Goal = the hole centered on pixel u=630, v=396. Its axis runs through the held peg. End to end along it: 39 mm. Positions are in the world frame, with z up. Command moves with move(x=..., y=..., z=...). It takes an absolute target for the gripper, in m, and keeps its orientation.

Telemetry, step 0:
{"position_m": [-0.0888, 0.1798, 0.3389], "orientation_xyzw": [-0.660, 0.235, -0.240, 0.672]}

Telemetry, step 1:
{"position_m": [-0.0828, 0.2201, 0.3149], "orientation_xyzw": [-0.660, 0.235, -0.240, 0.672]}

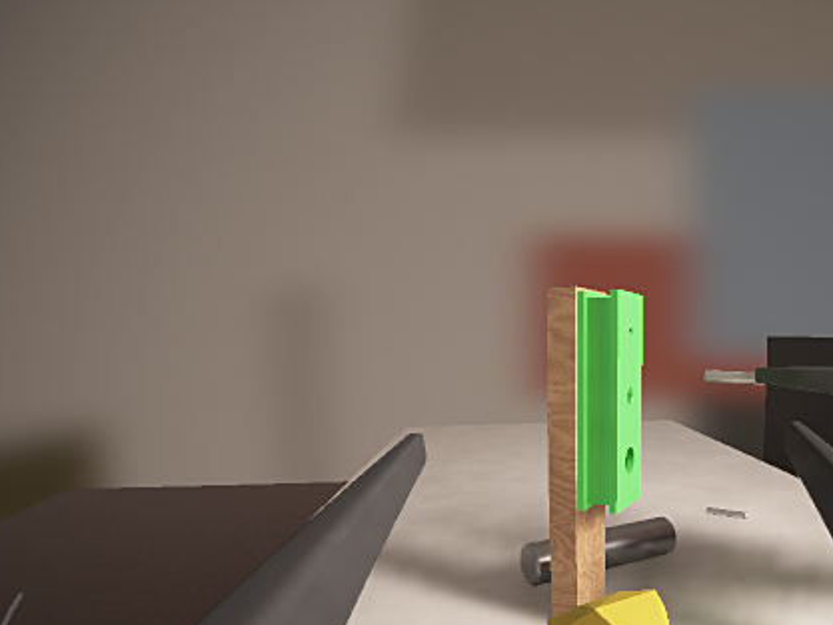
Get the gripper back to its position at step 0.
move(x=-0.0888, y=0.1798, z=0.3389)
